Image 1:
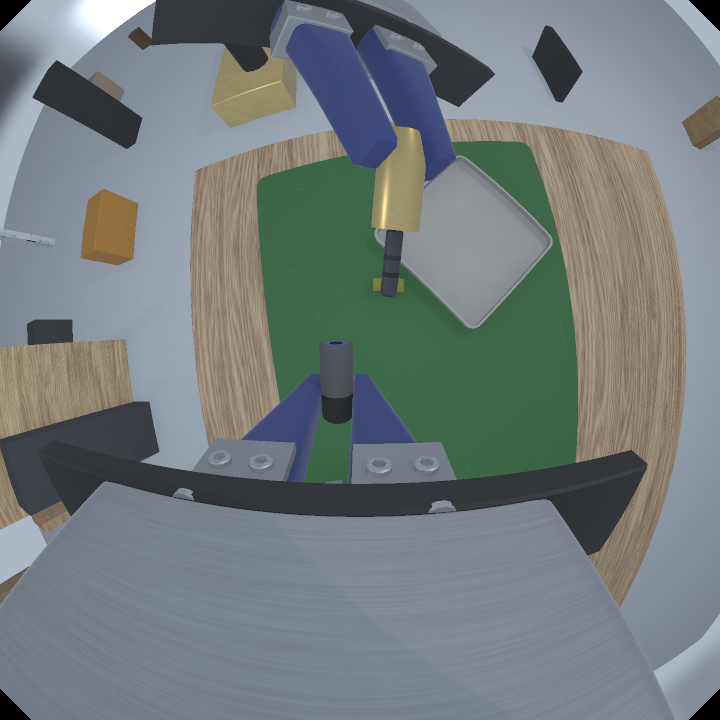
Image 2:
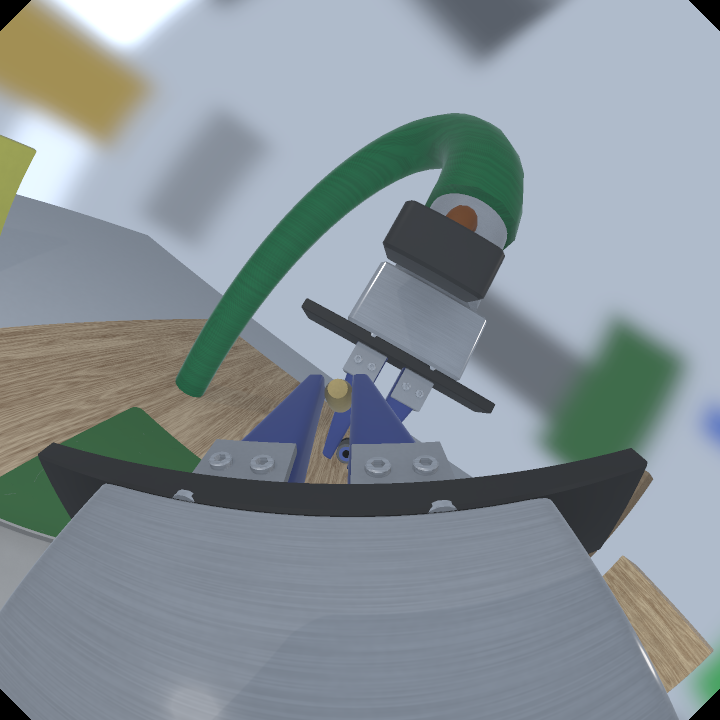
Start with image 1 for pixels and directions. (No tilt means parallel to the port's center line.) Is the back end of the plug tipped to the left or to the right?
right

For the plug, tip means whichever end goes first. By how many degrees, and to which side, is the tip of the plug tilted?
4° to the left

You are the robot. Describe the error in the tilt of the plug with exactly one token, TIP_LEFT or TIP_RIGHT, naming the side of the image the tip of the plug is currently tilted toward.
TIP_LEFT

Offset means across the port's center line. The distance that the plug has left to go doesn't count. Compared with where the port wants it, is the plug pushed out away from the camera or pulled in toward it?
Pulled in

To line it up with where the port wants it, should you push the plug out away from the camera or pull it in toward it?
Push out

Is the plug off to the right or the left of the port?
It's off to the right.

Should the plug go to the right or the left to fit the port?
It should go to the left.

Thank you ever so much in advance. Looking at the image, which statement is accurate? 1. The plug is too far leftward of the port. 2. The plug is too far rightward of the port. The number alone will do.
2

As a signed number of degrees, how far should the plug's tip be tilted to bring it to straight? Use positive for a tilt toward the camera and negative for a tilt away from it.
+10°

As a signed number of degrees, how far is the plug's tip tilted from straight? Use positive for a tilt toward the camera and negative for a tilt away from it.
-10°

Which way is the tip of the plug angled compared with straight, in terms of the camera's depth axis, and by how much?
Away from the camera, 10°
